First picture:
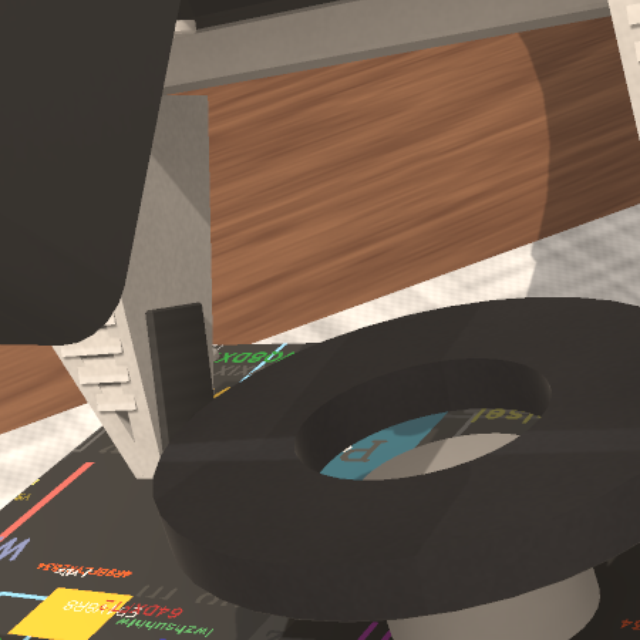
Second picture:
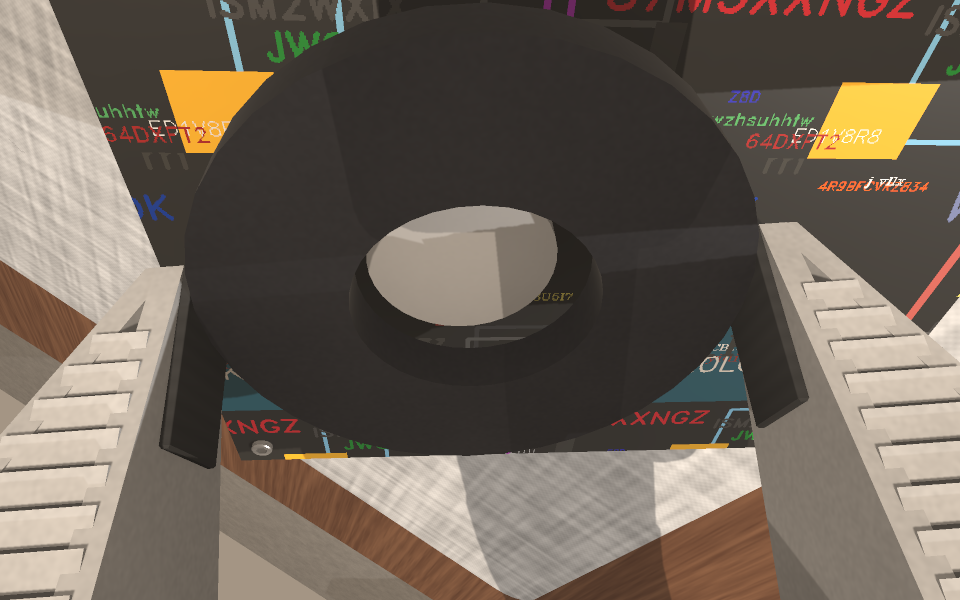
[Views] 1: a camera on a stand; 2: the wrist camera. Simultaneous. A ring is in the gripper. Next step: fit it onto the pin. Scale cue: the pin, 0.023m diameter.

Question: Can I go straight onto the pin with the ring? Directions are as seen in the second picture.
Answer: Yes. It's lined up and straight, so slide it straight on.
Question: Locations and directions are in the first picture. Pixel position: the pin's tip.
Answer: [453, 483]
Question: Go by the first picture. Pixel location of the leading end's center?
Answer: [436, 468]
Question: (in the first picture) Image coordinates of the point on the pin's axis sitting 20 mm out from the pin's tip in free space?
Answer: [401, 317]
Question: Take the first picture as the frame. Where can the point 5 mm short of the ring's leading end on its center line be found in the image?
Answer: [423, 427]
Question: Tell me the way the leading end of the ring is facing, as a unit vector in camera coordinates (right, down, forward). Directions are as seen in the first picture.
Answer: [0.33, 0.93, 0.16]
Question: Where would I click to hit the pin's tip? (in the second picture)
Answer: [462, 261]
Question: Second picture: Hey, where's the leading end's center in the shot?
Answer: [474, 270]
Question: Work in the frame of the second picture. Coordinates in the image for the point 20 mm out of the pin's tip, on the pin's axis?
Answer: [469, 395]
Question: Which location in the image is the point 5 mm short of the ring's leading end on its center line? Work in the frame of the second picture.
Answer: [476, 299]
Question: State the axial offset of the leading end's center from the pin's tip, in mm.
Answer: 2
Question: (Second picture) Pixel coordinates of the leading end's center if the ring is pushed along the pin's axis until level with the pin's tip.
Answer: [473, 258]
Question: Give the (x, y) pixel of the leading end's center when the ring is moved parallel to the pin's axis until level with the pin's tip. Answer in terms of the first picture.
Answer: [441, 484]
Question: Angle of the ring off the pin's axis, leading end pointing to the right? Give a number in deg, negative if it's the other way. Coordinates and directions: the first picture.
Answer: 0
